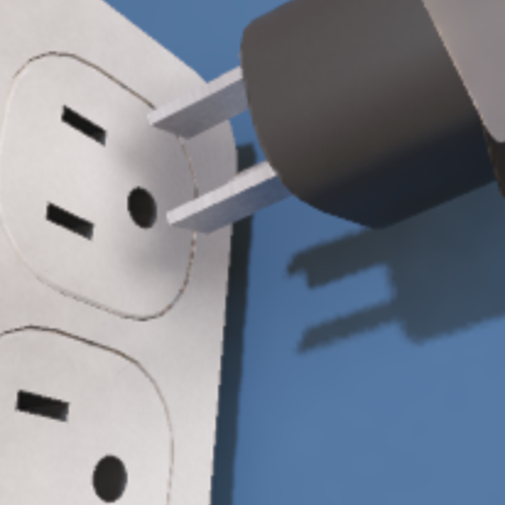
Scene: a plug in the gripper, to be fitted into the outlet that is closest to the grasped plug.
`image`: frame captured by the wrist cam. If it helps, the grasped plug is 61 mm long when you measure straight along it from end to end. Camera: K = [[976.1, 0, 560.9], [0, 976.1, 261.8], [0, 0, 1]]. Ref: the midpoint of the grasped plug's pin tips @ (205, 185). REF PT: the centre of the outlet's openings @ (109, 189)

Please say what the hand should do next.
Swing the plug's tail end 11° toward the bottom of the picture, pivoting on its tip. Twist it 10° clockwise, as seen from its tail end. Shift the plug 1.9 mm toward the top of the picture and 2.8 mm toward the viewer. Then push it straight in.
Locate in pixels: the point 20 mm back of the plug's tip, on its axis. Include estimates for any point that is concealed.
(338, 121)
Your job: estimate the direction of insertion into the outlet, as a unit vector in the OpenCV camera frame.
[-0.95, 0.16, 0.28]
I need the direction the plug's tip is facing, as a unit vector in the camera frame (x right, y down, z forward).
[-0.89, 0.35, 0.29]
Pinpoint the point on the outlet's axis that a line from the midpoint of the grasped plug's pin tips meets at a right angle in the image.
(187, 172)
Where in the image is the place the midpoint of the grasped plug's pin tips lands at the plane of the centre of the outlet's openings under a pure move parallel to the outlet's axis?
(128, 201)
